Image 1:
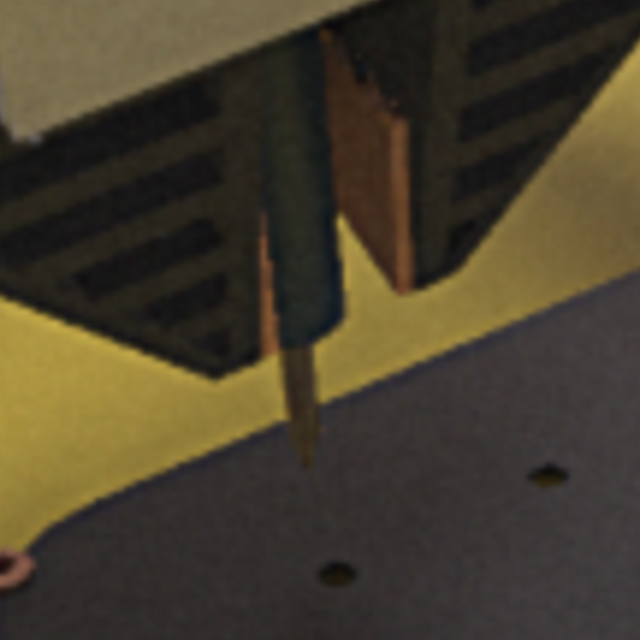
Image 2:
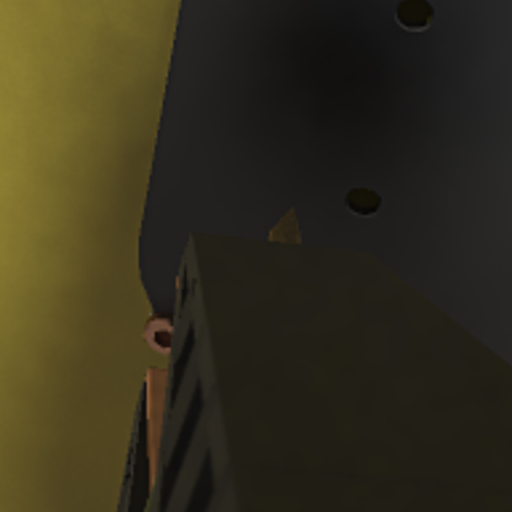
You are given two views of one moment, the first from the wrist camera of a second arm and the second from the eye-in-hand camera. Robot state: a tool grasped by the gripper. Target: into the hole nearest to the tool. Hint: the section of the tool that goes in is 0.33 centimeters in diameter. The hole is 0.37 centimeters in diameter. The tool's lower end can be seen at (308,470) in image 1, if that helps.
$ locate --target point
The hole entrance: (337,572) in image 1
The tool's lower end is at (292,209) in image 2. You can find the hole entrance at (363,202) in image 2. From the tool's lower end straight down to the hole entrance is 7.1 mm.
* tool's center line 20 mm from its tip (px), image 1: (290,302)
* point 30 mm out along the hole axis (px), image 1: (310,328)
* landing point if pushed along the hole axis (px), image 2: (300,171)
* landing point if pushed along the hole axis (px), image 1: (314,524)
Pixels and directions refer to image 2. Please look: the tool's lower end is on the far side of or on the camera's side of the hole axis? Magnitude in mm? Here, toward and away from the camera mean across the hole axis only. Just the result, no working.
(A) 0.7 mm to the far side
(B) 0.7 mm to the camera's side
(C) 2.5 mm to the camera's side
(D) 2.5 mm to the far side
C
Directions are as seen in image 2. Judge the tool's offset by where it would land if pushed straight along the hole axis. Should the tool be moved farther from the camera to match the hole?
Yes
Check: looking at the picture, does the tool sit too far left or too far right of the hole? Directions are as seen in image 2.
Too far left
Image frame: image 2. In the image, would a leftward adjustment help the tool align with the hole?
No
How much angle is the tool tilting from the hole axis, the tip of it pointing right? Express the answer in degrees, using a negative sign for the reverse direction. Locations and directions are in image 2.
2
